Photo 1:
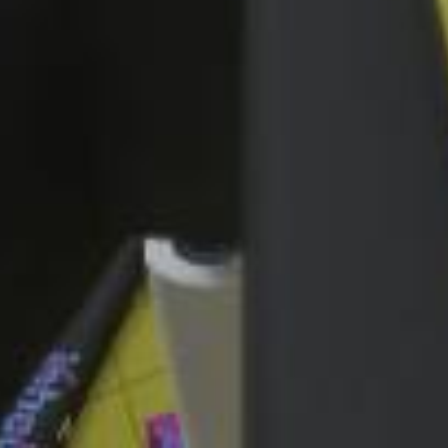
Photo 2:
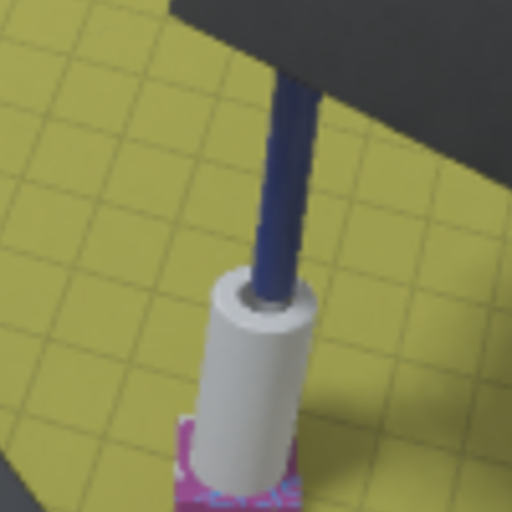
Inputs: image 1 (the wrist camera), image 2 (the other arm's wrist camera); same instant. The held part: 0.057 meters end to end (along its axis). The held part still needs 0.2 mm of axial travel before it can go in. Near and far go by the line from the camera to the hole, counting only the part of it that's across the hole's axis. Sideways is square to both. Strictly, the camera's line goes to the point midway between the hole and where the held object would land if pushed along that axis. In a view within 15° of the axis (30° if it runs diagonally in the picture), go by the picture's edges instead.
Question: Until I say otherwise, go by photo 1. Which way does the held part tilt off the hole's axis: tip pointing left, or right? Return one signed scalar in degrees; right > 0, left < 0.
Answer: +2
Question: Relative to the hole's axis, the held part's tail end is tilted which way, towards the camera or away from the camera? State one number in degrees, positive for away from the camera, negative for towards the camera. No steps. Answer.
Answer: +1
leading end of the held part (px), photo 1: (205, 247)
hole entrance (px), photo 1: (207, 244)
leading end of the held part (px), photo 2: (271, 297)
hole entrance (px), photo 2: (265, 295)
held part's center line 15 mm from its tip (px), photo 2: (286, 177)
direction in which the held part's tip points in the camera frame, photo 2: [-0.02, 0.88, 0.48]
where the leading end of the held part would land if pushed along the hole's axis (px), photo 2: (271, 298)
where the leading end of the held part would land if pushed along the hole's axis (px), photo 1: (205, 248)
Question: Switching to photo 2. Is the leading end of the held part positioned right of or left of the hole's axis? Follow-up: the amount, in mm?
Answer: 1 mm right
